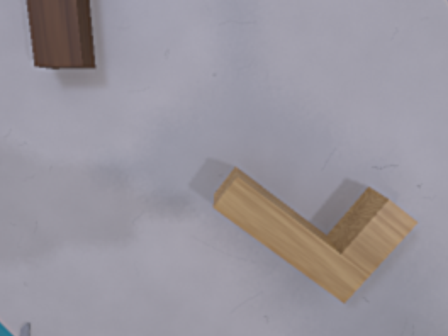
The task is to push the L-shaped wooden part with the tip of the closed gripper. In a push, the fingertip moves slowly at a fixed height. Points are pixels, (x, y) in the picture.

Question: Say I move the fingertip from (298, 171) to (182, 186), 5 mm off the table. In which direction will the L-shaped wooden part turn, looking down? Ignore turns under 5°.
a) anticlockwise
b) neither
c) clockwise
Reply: a

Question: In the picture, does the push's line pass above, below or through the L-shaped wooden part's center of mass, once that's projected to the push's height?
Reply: Above it

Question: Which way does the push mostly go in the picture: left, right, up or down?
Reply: left
